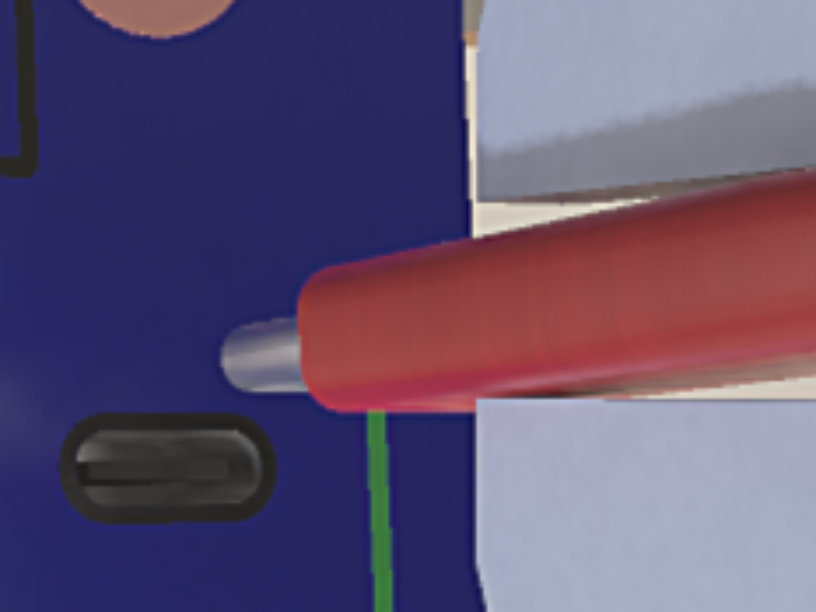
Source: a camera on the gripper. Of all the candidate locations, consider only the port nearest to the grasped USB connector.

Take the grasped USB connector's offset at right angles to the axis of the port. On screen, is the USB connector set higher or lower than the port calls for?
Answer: higher
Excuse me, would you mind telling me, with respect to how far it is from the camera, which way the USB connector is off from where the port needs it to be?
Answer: Too far from the camera
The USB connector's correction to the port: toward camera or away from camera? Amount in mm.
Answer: Toward camera, 2 mm.
